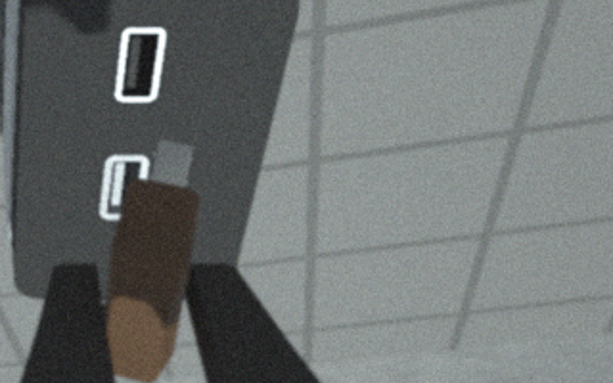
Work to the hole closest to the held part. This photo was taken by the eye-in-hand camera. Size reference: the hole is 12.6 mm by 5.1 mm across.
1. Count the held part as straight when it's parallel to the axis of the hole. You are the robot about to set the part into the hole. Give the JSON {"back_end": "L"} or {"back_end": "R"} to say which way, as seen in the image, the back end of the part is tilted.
{"back_end": "L"}
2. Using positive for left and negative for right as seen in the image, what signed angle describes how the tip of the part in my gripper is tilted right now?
-16.6°
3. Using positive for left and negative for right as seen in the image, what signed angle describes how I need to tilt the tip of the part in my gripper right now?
16.6°
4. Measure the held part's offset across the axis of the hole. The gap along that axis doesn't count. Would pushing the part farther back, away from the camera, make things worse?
Yes
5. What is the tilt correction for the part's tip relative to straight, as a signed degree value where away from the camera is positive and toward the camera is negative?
-9.3°
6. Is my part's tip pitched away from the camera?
Yes.
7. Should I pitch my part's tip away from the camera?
No.
